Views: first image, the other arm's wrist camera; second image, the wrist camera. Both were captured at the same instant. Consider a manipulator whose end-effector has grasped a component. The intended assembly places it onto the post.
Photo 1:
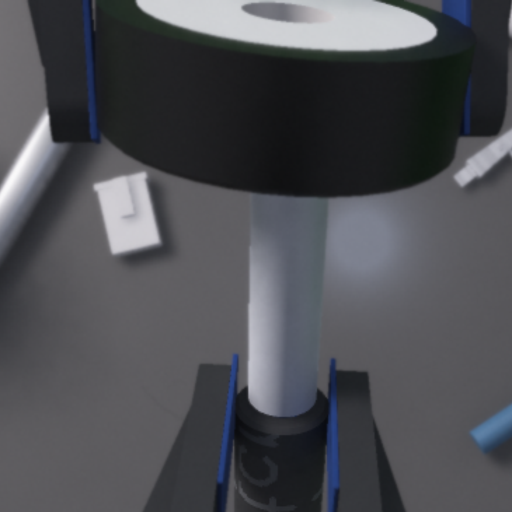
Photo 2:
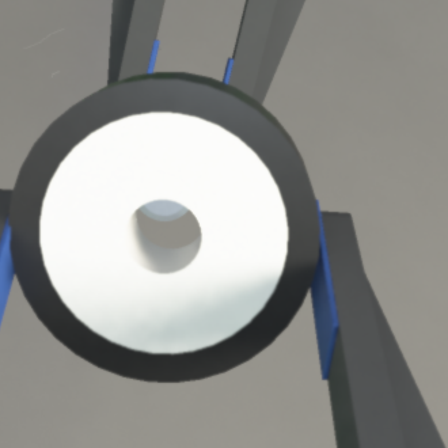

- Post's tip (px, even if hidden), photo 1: [290, 170]
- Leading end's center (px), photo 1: [277, 135]
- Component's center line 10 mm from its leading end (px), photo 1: [285, 44]
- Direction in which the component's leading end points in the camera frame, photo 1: [-0.10, 0.84, 0.53]
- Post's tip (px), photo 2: [164, 191]
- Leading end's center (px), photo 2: [171, 214]
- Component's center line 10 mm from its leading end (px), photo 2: [165, 230]
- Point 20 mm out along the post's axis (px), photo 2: [162, 209]
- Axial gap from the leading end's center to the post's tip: 3 mm
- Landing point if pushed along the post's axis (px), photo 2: [171, 211]
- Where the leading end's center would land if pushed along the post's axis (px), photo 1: [276, 159]

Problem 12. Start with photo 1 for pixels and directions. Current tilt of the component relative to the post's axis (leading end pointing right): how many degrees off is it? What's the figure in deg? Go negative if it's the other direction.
-3

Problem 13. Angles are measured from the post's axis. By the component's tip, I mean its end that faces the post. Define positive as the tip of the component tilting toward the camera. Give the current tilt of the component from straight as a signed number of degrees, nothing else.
6

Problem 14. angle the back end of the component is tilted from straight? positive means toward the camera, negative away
-6°

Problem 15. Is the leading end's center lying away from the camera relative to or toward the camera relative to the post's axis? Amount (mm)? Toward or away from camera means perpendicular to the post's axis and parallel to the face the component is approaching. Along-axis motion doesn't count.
Away, 3 mm

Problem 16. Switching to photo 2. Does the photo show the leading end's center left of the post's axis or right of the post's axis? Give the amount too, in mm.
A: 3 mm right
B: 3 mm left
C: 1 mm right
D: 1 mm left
C

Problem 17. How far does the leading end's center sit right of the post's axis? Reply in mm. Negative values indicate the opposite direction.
1
